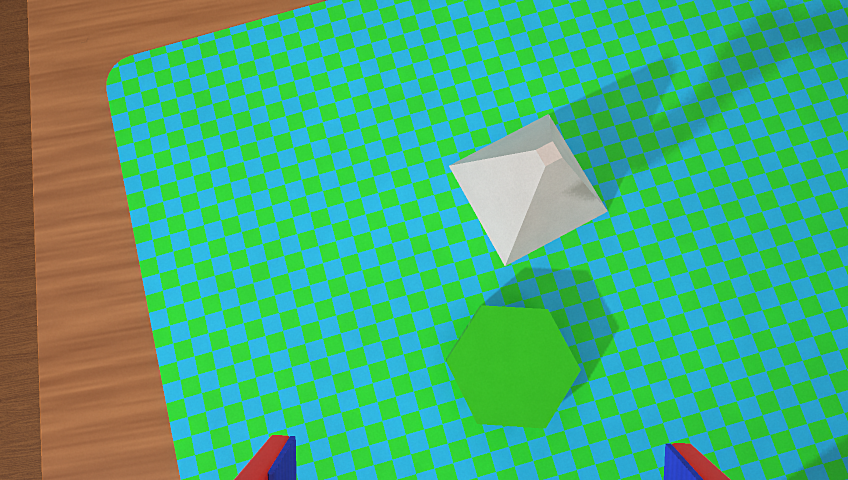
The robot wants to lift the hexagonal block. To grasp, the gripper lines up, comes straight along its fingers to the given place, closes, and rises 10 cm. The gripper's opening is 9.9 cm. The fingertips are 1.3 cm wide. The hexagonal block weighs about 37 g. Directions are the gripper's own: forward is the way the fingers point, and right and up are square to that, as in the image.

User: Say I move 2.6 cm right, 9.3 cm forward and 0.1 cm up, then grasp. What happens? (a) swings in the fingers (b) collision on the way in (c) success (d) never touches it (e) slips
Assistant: c

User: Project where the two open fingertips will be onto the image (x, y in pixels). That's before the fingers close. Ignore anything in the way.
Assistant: [411, 349] and [633, 352]

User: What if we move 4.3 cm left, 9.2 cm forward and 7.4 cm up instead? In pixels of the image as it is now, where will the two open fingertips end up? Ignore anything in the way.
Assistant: [255, 188] and [479, 189]

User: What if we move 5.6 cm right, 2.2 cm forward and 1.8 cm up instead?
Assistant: [493, 367] and [820, 372]

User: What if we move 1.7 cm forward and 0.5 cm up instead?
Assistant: [311, 413] and [640, 419]

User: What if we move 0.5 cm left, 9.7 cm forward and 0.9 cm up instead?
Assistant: [345, 328] and [562, 331]
